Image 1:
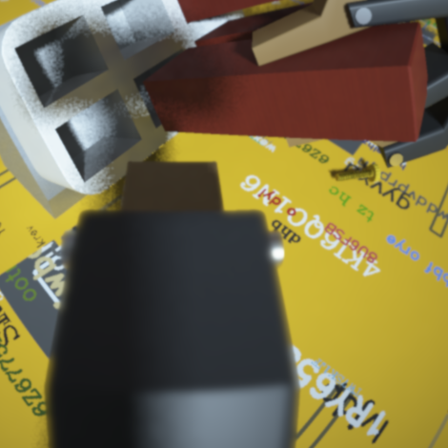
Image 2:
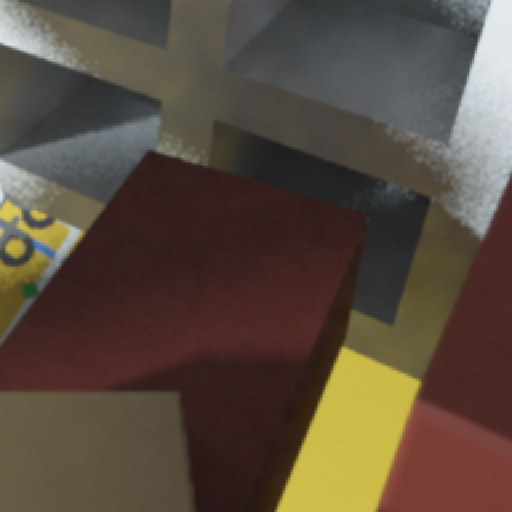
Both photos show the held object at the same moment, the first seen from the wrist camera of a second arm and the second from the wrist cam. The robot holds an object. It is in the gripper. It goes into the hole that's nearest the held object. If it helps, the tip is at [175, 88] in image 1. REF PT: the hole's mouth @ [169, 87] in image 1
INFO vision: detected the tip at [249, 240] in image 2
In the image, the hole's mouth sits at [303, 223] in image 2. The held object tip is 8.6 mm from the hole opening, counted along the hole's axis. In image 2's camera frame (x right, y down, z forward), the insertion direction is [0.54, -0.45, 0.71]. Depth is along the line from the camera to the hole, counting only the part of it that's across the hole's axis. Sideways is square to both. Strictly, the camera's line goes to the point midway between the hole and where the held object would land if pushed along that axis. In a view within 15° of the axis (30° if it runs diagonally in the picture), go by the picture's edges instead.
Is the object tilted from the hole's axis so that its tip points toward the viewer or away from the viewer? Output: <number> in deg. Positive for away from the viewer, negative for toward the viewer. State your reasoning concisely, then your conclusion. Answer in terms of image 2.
Tip at [249, 240]
20 mm back along its center line: [188, 350]
If it were straight, that would be at [177, 337]
The difference has a component of 4.3 px away from the viewer
At about 5.68 px/mm, that's 4.3 / 5.68 = 0.8 mm
Its rear end leans asin(0.8 / 20) = 2° that way, so its tip points toward the viewer
Answer: -2
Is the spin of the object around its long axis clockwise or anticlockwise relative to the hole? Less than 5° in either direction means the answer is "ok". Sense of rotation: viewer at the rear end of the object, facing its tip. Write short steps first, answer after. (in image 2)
Across its tip, its midline runs from [154, 209] to [353, 273]
Matched to the hole, that would run from [154, 206] to [352, 277]
So it's rolled about 2° anticlockwise
Answer: ok
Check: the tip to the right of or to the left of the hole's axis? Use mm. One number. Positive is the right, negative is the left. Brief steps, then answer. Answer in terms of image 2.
Tip at [249, 240], hole at [303, 223]
Gap along the axis ≈ 8.6 mm
Pushed straight in, it lands at [275, 205]
Its miss has a component of 32.9 px to the left
Scale that way ≈ 7.69 px/mm
Offset = 32.9 / 7.69 = 4.3 mm
Answer: -4.3
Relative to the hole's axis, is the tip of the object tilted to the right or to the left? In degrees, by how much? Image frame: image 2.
left, 5°
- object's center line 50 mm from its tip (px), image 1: [294, 82]
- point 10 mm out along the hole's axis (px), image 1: [186, 85]
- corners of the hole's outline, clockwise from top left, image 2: [214, 119], [432, 197], [392, 326], [197, 243]
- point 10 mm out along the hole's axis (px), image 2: [274, 265]
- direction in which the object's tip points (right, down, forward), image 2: [0.47, -0.53, 0.70]
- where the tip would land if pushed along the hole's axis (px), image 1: [161, 89]
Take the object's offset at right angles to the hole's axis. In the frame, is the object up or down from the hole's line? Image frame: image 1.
It's down from the line in the frame.
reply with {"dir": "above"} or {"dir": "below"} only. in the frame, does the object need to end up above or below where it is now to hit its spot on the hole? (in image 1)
{"dir": "above"}
